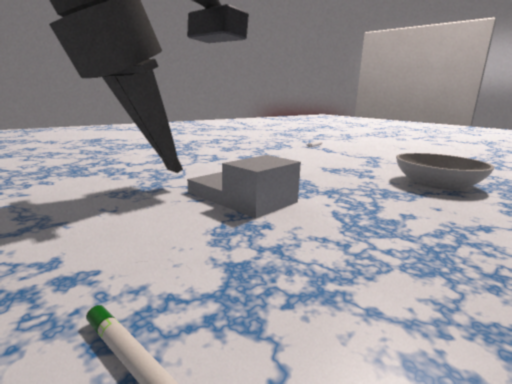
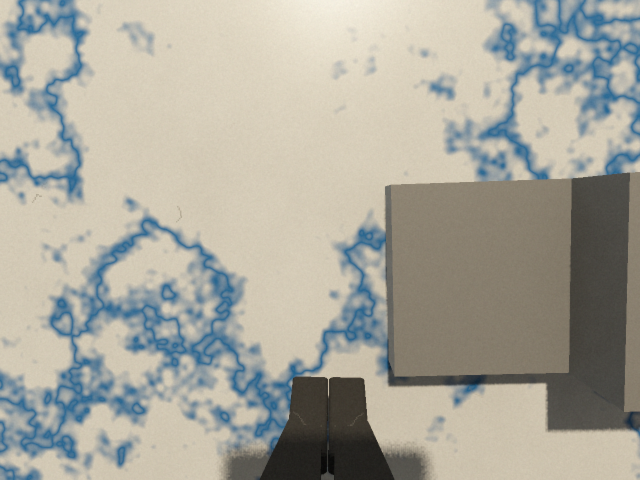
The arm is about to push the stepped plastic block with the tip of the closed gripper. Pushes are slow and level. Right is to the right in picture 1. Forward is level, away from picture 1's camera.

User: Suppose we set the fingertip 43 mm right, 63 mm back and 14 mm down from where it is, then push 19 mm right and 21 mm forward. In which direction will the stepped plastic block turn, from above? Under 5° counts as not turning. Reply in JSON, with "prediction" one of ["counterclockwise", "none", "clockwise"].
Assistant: {"prediction": "none"}
